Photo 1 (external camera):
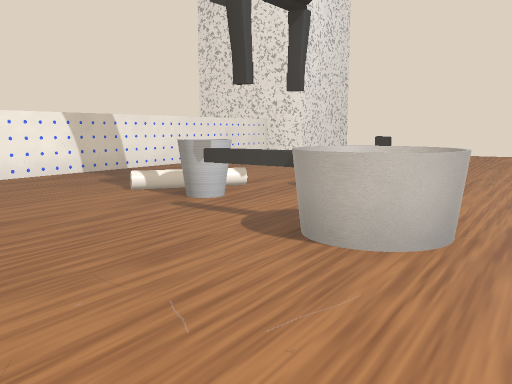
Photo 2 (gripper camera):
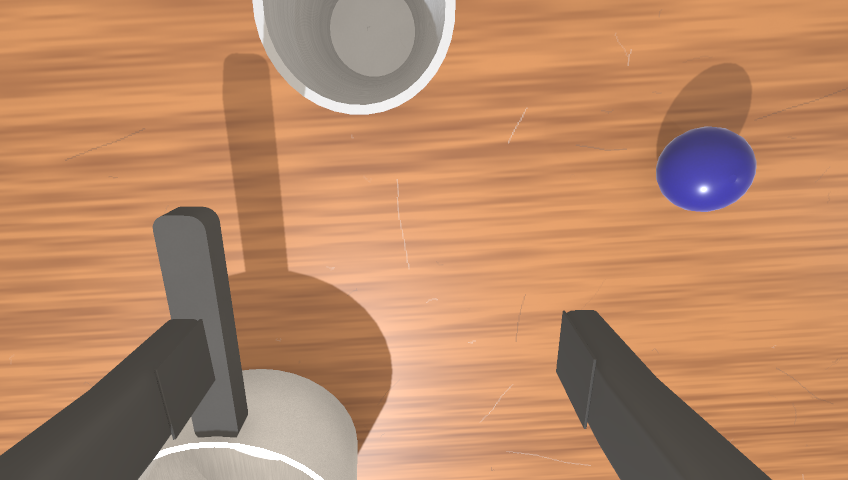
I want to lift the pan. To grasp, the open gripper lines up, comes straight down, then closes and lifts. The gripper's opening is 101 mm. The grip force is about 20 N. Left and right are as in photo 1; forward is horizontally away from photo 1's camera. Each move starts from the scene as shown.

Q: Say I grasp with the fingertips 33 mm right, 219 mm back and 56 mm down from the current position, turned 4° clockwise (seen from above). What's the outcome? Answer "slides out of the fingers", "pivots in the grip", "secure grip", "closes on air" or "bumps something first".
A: closes on air

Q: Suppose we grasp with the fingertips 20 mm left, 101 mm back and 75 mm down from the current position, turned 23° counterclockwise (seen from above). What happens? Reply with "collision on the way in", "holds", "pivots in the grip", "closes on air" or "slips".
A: pivots in the grip

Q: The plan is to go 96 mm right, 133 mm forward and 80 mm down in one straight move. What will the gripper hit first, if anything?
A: Nothing

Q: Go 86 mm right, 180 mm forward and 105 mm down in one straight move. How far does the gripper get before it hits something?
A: About 218 mm

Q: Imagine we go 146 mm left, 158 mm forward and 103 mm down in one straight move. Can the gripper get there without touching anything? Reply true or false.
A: false

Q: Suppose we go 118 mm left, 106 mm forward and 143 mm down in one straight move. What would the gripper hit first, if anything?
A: The cup
